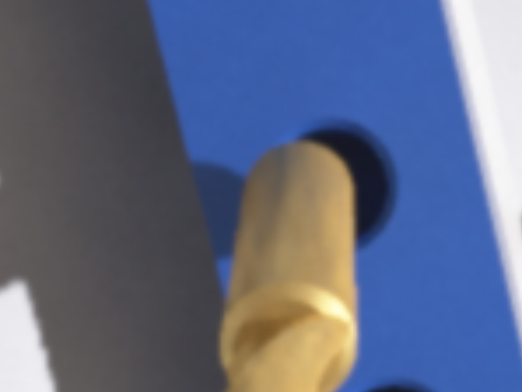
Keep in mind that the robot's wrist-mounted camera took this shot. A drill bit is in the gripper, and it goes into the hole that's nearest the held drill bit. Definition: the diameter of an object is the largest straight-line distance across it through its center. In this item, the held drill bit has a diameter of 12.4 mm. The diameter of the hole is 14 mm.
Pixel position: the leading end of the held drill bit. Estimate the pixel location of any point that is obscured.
(298, 191)
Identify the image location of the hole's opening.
(328, 188)
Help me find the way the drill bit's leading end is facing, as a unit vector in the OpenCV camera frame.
[0.07, -0.47, 0.88]
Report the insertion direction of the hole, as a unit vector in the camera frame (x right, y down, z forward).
[0.11, -0.19, 0.98]
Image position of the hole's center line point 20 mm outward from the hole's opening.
(322, 188)
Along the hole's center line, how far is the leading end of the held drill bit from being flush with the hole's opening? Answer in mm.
Hard to tell from nearly end-on: probably 1 to 23 mm. A look from the side would help.
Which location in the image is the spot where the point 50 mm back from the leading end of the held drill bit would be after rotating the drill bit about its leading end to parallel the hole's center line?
(269, 193)
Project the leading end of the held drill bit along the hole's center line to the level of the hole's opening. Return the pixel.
(300, 191)
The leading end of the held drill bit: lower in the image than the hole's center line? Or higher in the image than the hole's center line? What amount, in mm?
lower, 0.4 mm
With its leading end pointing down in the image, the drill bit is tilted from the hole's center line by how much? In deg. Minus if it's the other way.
-17
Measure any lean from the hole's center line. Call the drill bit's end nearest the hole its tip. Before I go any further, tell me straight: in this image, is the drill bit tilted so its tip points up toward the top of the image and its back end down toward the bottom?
Yes
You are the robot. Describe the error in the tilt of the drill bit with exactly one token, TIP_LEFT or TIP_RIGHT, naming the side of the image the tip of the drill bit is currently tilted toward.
TIP_LEFT
